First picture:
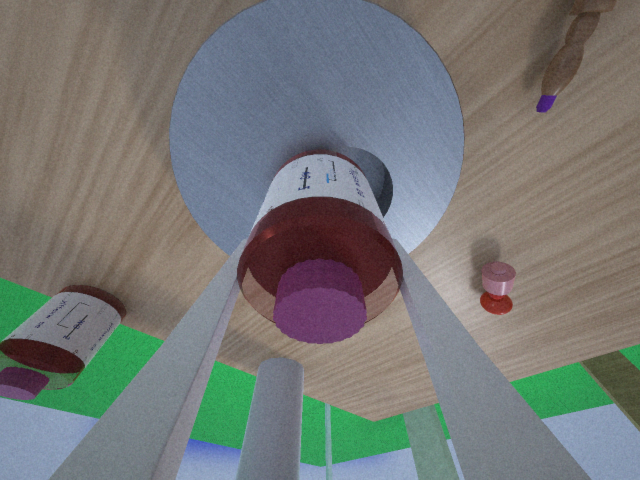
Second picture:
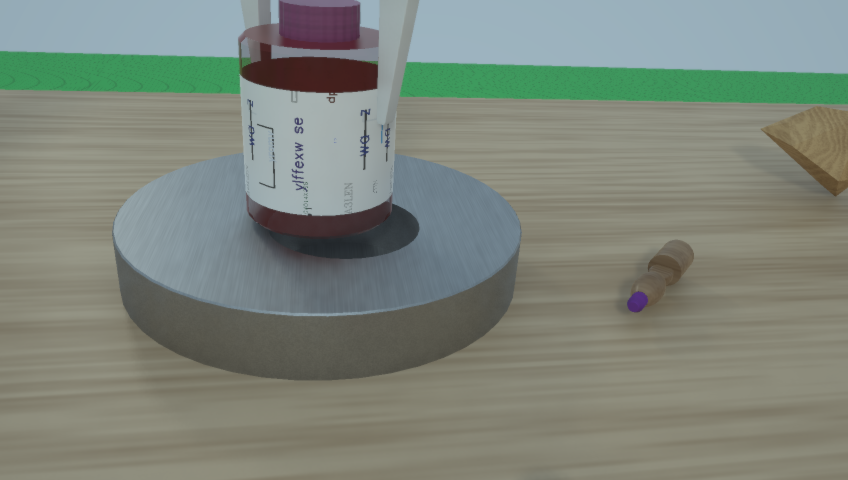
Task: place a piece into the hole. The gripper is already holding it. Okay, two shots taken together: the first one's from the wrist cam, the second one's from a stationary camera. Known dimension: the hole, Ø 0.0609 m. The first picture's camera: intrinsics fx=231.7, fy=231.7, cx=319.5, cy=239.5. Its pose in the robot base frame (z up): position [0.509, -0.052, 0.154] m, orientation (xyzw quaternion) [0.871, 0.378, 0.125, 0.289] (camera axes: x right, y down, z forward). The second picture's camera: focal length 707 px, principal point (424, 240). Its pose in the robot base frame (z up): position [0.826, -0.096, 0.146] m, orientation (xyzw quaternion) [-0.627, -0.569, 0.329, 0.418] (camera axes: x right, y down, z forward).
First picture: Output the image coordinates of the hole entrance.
(342, 198)
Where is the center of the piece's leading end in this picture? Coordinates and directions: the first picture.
(319, 199)
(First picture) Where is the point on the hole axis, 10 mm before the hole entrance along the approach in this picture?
(343, 206)
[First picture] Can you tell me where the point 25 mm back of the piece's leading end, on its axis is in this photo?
(319, 221)
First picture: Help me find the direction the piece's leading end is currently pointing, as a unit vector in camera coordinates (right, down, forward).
[0.00, -0.60, 0.80]
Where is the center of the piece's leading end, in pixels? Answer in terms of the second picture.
(320, 209)
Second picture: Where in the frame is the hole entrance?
(344, 224)
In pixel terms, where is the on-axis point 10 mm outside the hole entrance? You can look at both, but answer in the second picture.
(344, 201)
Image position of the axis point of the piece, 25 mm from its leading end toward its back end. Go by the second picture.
(320, 152)
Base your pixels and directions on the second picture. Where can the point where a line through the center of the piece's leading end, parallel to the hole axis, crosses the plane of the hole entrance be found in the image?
(320, 214)
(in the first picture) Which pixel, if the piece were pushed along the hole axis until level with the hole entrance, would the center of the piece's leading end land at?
(319, 197)
